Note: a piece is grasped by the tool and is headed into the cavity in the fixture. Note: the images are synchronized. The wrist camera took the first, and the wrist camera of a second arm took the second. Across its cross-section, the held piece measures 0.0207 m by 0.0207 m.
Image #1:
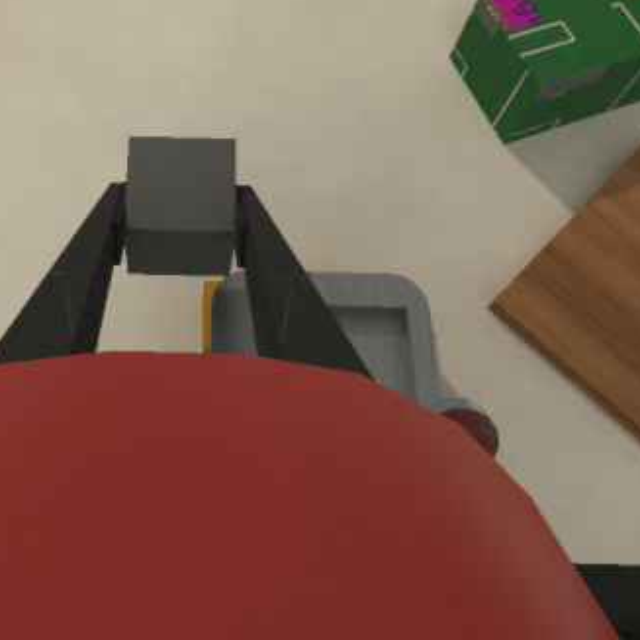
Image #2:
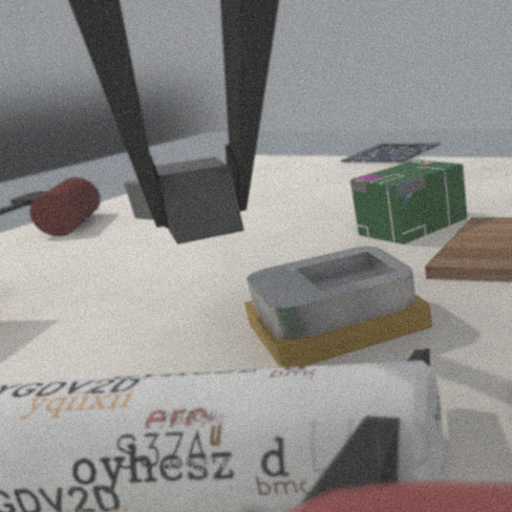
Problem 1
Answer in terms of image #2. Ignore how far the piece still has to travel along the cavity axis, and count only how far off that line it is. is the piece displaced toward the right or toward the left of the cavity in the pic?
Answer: toward the left
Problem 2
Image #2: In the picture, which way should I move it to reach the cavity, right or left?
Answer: right
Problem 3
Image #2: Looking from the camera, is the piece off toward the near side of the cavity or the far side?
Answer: Far side
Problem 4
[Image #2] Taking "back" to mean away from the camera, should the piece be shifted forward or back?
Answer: forward
